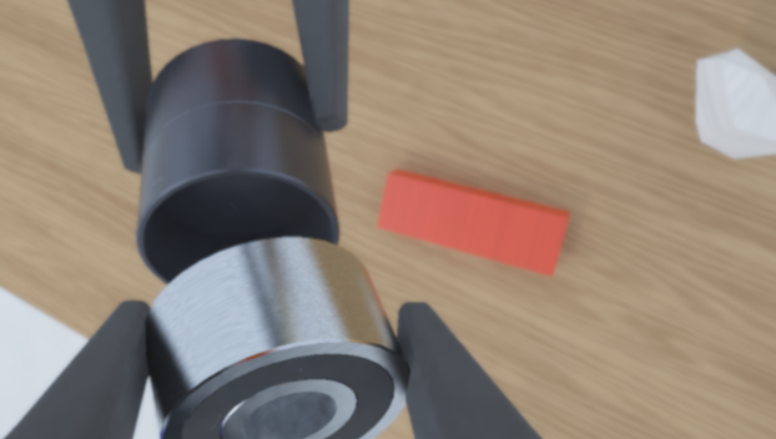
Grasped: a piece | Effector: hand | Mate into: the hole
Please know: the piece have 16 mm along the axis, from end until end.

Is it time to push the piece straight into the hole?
No. Swing the piece's back end 10° to the left, pivoting on its leading end. Move the piece 2.9 mm to the left and 13.3 mm away from the viewer. Then guide it straight in.
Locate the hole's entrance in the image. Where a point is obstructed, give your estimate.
(238, 242)
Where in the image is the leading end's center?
(260, 317)
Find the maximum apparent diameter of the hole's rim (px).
191 px
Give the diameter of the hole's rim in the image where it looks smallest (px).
124 px
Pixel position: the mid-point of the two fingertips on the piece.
(274, 331)
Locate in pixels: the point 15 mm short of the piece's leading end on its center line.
(287, 411)
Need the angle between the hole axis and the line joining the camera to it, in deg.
50°
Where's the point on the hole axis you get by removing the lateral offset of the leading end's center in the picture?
(243, 369)
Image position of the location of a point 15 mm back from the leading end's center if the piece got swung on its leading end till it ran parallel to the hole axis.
(266, 414)
